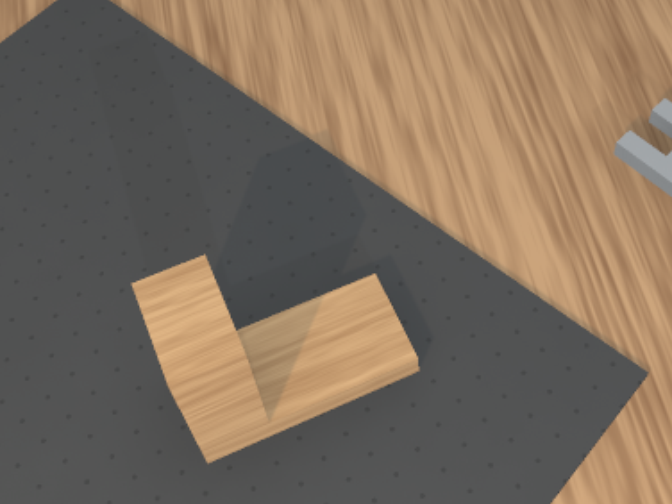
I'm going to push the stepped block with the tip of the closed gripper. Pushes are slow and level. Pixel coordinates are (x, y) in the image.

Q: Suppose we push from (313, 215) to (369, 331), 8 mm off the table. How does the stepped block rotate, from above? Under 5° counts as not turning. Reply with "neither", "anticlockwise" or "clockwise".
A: clockwise
